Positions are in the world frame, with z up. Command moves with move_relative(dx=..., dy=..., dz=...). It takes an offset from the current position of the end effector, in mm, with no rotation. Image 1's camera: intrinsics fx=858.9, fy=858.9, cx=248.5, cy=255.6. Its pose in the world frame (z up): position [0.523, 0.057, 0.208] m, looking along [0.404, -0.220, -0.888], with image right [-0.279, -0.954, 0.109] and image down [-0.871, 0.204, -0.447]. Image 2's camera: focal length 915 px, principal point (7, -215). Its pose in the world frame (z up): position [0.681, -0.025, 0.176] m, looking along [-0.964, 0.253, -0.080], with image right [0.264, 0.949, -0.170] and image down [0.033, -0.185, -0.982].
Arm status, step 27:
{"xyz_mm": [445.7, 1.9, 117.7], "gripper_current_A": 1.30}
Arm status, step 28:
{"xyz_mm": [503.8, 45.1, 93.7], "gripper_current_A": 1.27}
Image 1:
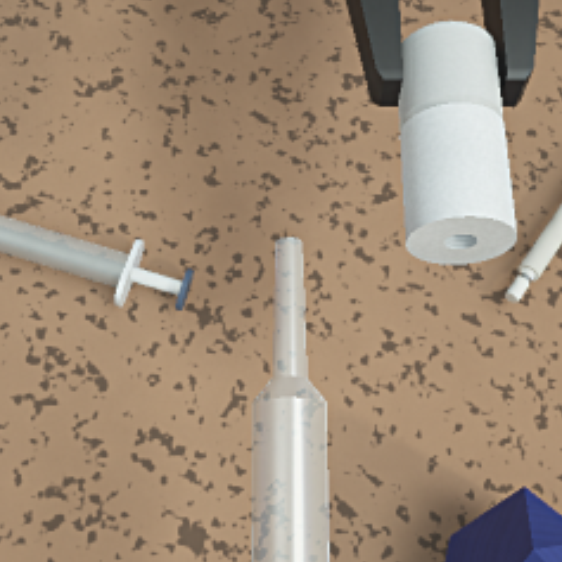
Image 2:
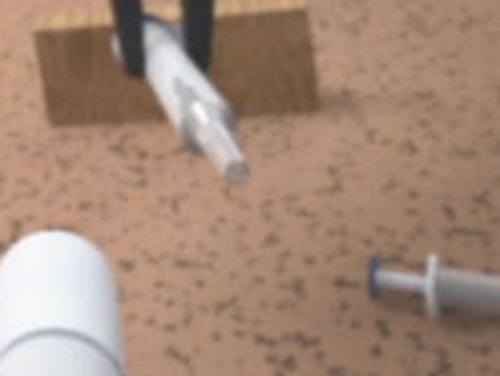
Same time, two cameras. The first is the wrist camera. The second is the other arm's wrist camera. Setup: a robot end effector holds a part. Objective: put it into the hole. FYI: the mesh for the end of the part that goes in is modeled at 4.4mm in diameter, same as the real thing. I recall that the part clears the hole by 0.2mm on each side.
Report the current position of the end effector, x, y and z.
[503.8, 45.1, 93.7]
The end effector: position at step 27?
[445.7, 1.9, 117.7]
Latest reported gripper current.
1.27 A
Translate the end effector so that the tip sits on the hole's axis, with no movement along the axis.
move_relative(dx=-8.1, dy=-25.6, dz=-8.8)
